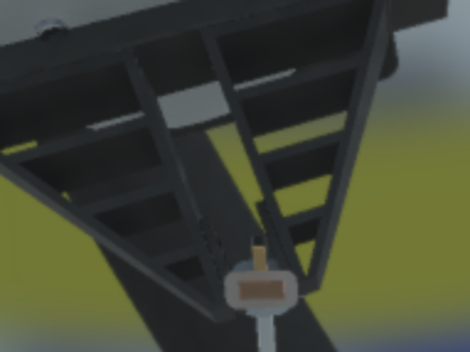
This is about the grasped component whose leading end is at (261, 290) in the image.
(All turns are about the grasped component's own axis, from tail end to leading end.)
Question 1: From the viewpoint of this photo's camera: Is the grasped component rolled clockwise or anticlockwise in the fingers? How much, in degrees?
16.8° clockwise

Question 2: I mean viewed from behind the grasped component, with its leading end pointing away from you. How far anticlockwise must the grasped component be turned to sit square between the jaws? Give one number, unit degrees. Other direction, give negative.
-16.8
